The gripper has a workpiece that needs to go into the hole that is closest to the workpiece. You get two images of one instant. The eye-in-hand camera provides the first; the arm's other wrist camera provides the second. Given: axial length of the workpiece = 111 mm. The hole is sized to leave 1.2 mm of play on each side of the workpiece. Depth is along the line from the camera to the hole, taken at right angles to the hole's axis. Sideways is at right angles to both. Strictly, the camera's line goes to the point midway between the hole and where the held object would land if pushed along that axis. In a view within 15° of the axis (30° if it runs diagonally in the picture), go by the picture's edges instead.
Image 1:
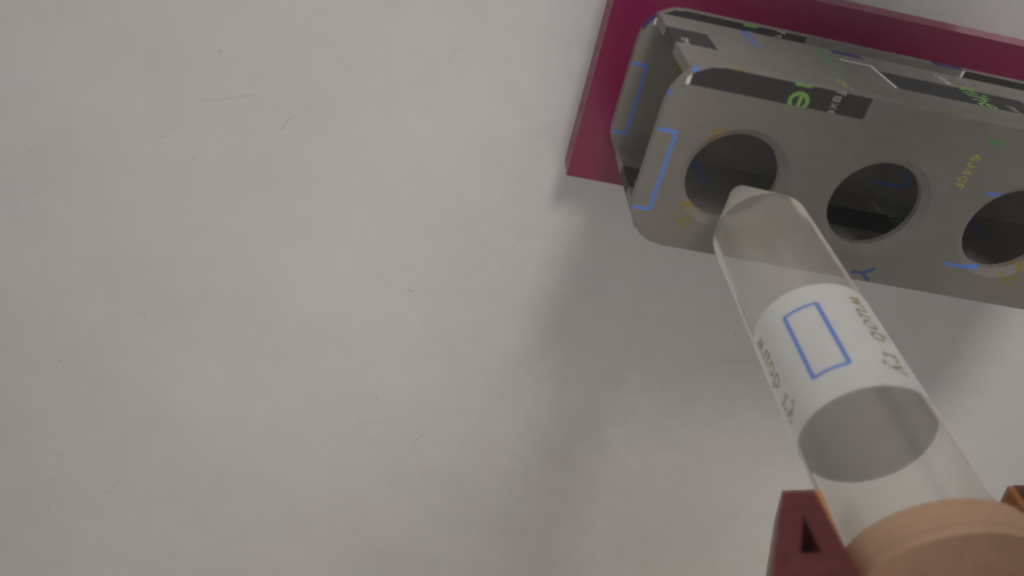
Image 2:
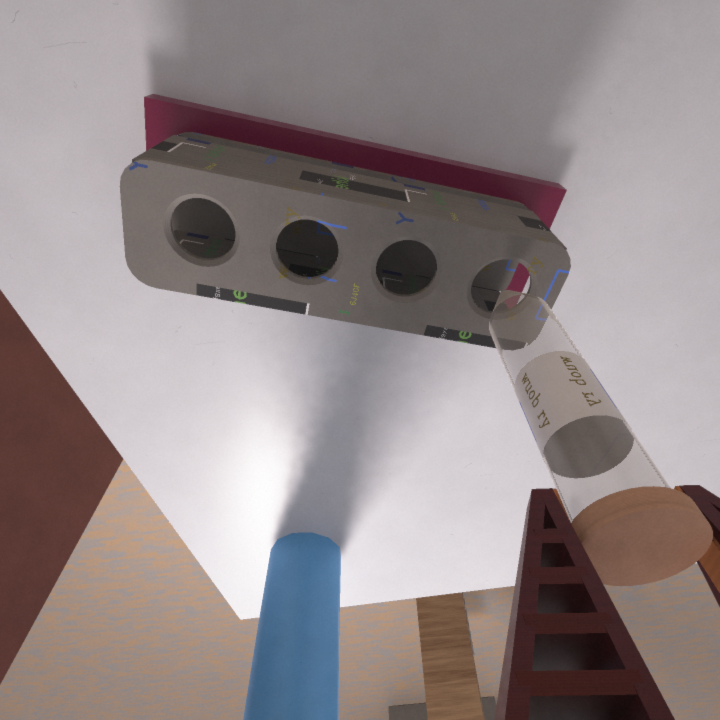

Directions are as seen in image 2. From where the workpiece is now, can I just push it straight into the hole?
Yes. It's lined up and straight, so guide it straight in.
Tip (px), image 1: (740, 195)
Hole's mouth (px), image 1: (733, 180)
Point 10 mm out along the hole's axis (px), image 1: (743, 199)
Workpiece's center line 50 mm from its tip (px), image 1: (803, 314)
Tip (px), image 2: (506, 296)
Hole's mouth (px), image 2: (502, 289)
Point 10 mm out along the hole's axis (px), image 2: (508, 301)
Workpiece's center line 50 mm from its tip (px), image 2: (546, 371)
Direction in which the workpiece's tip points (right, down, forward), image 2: [0.00, -0.57, 0.82]
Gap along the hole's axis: 7.0 mm
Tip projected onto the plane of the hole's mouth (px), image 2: (501, 288)
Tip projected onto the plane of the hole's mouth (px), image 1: (733, 182)
